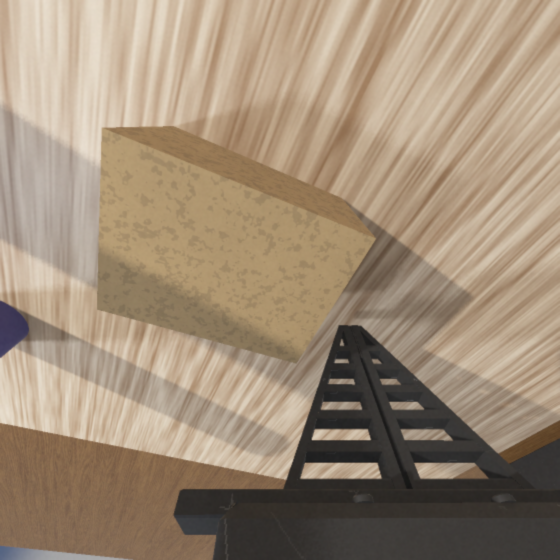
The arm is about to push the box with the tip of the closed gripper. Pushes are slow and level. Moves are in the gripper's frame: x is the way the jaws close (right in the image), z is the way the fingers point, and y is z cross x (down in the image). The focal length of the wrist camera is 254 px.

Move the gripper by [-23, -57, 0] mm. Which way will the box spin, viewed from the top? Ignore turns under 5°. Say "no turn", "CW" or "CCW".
CCW

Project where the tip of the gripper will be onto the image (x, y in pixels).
[313, 226]

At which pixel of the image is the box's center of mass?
[235, 246]

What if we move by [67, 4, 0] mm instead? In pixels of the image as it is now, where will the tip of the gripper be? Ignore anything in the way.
[471, 334]
